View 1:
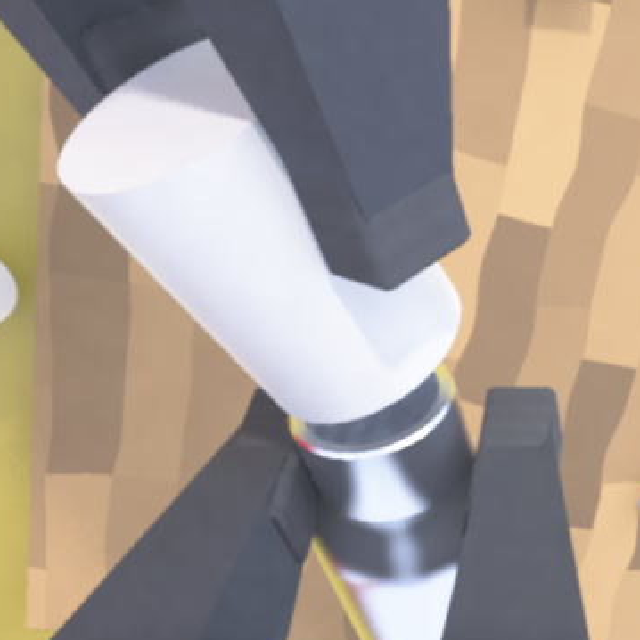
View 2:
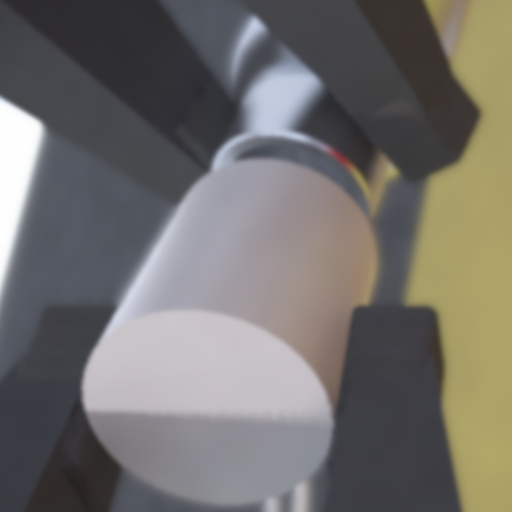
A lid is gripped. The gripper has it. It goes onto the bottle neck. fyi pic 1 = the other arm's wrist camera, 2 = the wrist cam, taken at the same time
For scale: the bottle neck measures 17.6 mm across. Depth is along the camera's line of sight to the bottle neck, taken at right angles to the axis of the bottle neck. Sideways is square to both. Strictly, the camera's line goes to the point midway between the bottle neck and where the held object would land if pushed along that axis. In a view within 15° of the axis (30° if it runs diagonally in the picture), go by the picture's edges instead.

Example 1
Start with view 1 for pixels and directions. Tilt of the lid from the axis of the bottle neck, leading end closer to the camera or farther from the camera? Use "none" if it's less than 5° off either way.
none
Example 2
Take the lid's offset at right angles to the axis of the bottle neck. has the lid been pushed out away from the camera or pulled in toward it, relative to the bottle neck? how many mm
pushed out away from the camera, 0.7 mm
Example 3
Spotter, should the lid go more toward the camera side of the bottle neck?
Yes
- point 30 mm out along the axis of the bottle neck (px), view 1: [270, 132]
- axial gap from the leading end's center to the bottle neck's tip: 6.2 mm
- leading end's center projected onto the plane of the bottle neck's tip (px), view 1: [384, 388]
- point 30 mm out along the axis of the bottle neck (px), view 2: [202, 413]
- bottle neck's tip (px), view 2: [292, 199]
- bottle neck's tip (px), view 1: [371, 397]
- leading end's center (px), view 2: [278, 249]
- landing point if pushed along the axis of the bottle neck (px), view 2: [294, 210]
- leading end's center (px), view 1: [367, 343]
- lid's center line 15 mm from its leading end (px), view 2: [245, 327]
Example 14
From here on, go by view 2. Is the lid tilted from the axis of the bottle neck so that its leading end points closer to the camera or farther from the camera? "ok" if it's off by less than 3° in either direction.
farther
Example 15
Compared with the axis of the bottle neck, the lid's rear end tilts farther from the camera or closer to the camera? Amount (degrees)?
15° closer
